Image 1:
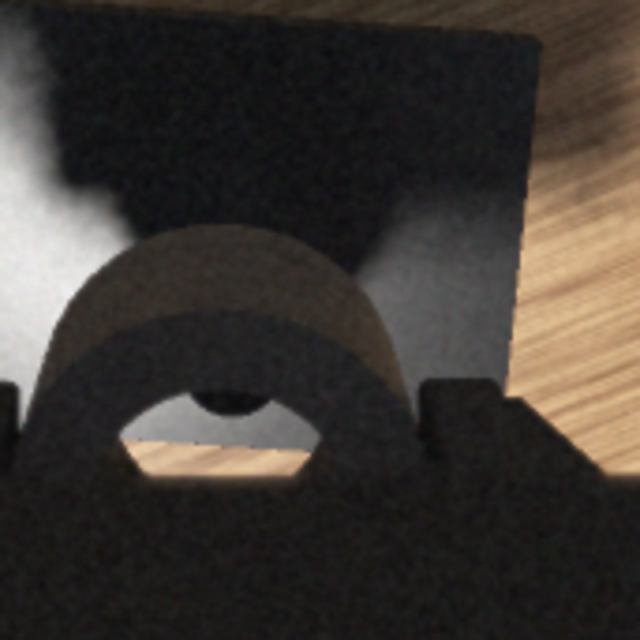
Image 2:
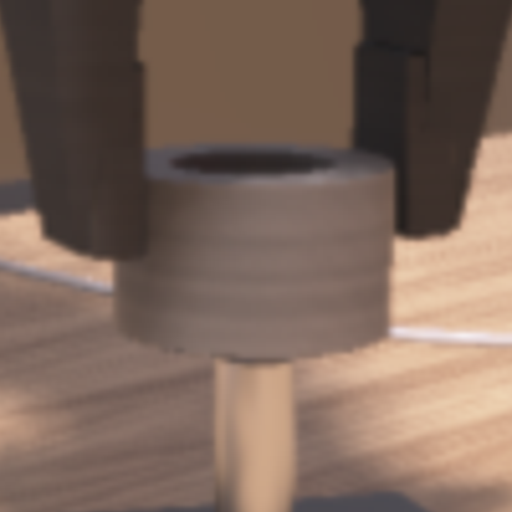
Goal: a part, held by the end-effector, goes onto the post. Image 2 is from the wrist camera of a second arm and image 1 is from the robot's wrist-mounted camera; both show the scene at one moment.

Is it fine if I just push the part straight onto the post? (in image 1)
Yes. It's lined up and straight, so guide it straight on.
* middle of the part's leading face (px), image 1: (220, 397)
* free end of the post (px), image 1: (232, 369)
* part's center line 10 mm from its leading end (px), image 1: (219, 449)
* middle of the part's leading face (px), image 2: (250, 327)
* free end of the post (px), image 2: (255, 356)
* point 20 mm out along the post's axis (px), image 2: (258, 195)
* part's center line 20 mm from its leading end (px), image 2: (252, 164)
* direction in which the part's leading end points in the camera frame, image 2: [0.02, 0.99, 0.15]
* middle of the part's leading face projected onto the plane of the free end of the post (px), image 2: (250, 358)
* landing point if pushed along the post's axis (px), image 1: (220, 379)

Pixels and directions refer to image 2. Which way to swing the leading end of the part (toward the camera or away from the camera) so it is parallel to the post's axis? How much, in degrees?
0°

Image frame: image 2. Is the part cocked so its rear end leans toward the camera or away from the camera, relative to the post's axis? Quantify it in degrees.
0°
